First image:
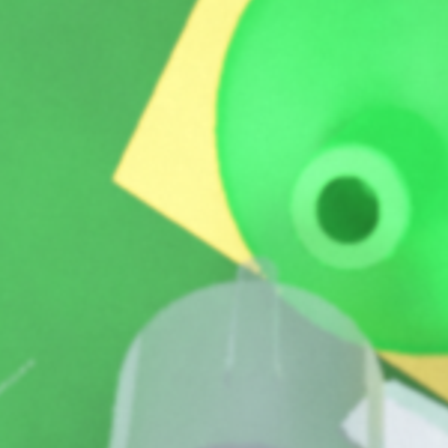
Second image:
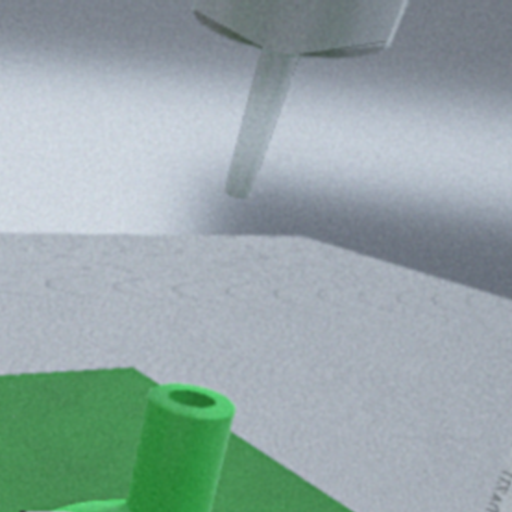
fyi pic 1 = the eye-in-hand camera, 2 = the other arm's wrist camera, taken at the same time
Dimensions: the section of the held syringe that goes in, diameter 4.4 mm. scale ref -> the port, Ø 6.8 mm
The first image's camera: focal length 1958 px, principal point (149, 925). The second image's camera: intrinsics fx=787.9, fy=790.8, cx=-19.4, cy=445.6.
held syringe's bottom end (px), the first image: (257, 274)
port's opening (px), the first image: (347, 210)
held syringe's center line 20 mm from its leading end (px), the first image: (250, 401)
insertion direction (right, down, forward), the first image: [0.33, -0.53, 0.78]
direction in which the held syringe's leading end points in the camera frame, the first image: [0.07, -0.74, 0.67]
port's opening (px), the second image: (192, 398)
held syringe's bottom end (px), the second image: (237, 191)
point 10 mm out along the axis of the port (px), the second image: (207, 330)
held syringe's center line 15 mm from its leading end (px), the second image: (275, 69)
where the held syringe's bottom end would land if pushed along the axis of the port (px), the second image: (192, 395)
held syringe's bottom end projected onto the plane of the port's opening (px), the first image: (340, 197)
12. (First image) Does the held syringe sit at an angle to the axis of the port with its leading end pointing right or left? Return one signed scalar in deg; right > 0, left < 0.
-15
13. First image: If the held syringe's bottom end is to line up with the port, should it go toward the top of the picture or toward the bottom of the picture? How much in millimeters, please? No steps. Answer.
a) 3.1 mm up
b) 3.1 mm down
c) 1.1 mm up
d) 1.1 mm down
d
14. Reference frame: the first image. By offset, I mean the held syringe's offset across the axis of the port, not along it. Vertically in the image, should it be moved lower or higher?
Lower
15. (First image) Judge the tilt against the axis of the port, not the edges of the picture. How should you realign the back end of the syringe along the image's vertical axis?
Tilt it up
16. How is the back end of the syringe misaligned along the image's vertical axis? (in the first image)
Tilted down
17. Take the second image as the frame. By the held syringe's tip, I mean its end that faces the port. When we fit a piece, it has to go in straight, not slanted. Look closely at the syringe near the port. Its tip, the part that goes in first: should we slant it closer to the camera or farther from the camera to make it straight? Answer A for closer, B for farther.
A
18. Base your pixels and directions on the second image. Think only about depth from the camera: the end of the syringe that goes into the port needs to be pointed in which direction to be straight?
Toward the camera
